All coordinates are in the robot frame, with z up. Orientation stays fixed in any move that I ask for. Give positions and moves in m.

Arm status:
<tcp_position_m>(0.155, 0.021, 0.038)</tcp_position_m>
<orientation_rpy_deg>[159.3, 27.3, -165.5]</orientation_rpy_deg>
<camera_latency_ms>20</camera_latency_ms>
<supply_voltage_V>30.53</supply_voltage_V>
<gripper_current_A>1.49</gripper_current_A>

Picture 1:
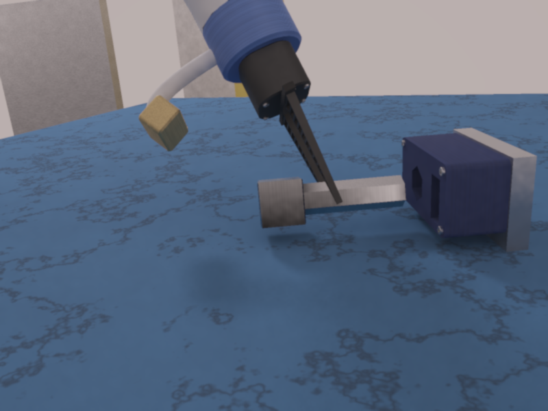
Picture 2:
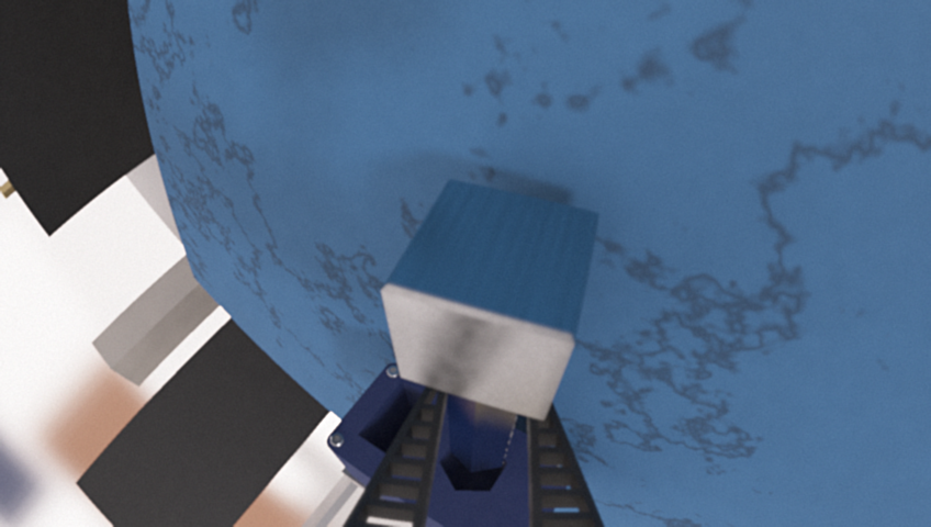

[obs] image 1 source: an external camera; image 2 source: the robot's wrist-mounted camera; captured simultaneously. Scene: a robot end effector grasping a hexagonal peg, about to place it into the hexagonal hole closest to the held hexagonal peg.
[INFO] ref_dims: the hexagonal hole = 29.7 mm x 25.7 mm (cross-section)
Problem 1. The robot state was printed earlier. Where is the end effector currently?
(0.155, 0.021, 0.038)
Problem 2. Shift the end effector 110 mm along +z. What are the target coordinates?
(0.155, 0.021, 0.148)
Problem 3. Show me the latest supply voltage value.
30.53 V
